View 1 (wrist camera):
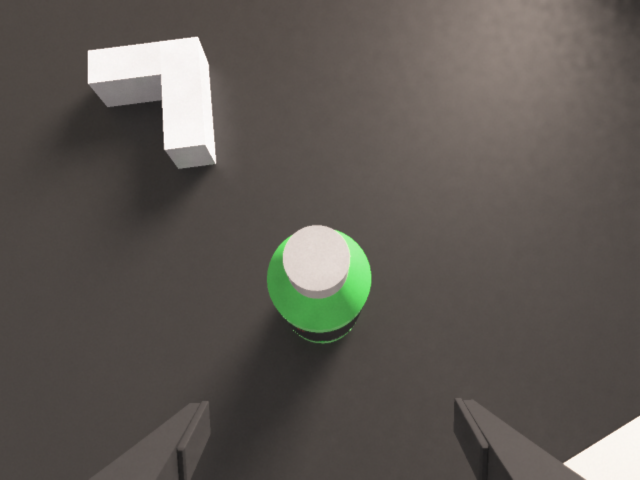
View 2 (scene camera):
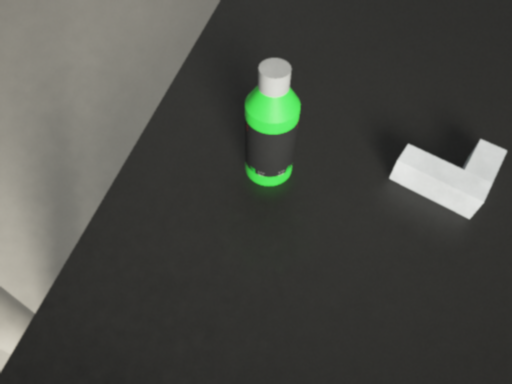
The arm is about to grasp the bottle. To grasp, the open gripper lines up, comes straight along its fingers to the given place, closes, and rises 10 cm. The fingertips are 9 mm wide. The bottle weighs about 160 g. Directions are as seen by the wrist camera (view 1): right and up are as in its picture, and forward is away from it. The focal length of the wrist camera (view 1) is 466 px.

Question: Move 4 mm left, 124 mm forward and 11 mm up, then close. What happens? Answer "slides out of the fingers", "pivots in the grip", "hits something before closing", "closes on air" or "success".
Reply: success

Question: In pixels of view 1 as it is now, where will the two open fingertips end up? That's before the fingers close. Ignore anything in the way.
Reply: [259, 304] and [377, 303]
